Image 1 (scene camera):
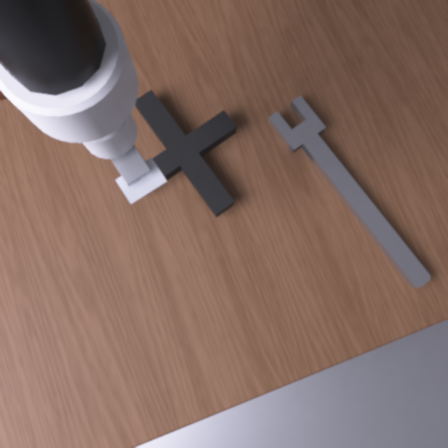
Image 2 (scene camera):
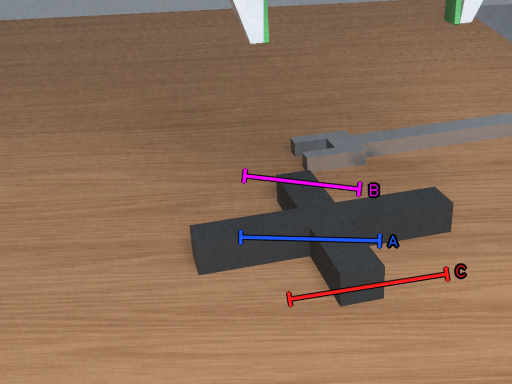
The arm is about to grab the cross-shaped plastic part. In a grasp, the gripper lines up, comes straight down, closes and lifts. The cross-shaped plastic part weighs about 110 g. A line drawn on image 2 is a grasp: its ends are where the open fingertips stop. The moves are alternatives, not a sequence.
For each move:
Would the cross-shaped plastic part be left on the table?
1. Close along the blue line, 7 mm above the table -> Yes.
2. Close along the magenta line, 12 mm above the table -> Yes.
